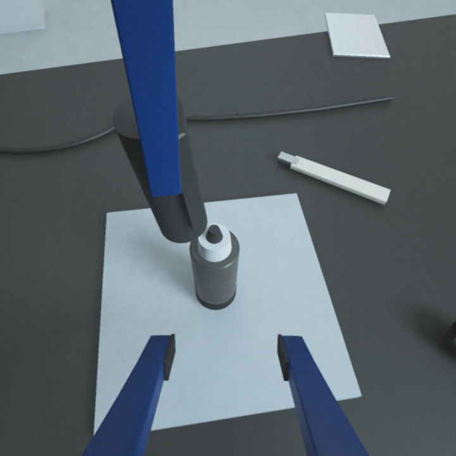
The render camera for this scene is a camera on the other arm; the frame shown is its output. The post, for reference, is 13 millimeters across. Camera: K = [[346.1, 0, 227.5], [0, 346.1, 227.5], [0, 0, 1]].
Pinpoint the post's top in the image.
(214, 228)

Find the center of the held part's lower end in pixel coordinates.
(183, 222)

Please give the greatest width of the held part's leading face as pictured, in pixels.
48

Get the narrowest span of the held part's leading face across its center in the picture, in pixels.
39

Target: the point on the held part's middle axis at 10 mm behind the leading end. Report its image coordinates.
(178, 205)

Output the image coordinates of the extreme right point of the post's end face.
(219, 228)

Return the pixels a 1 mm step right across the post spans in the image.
2.8

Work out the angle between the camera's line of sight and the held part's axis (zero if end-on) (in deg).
35

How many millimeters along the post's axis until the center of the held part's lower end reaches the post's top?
5.5 mm

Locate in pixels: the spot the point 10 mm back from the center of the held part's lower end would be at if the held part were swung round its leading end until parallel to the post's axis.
(180, 205)

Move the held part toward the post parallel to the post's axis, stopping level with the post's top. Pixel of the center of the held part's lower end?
(185, 231)

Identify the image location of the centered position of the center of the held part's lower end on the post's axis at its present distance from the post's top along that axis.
(213, 220)

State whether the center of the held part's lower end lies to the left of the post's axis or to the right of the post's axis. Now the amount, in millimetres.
10.3 mm left

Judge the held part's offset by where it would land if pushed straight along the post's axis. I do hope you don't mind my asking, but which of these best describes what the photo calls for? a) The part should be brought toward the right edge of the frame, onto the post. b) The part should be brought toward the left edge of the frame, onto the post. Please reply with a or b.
a

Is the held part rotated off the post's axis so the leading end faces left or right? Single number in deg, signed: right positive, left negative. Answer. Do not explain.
+5

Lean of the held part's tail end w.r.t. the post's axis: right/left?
Left
